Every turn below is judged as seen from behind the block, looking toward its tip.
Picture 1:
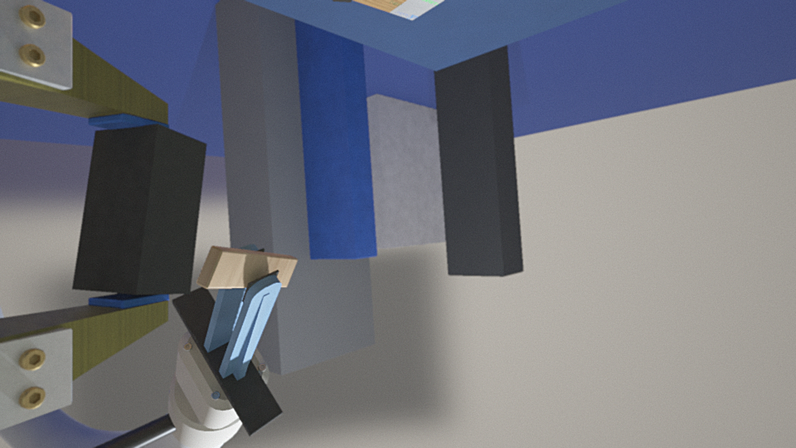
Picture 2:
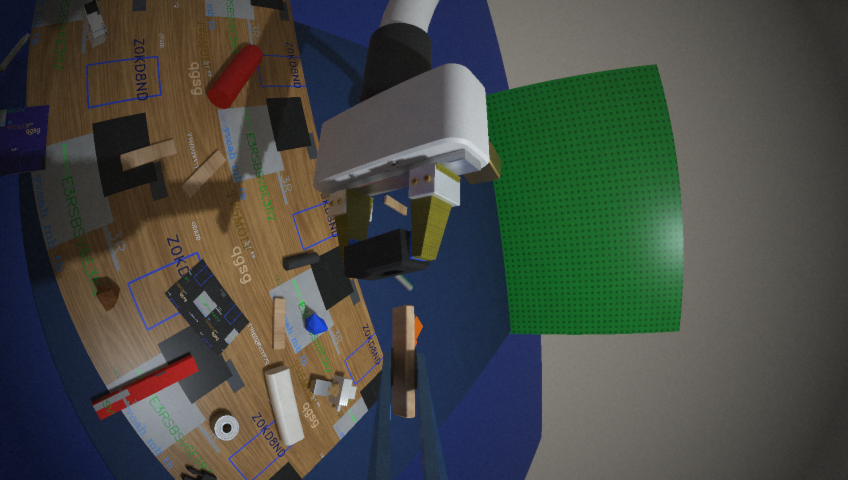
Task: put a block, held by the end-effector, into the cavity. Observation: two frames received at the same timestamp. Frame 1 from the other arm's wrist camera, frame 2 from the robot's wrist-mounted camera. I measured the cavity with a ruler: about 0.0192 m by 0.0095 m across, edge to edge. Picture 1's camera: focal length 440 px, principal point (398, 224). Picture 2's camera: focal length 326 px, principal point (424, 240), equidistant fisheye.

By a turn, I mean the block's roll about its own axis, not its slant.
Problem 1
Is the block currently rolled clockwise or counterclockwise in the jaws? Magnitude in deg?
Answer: Clockwise, 29 degrees
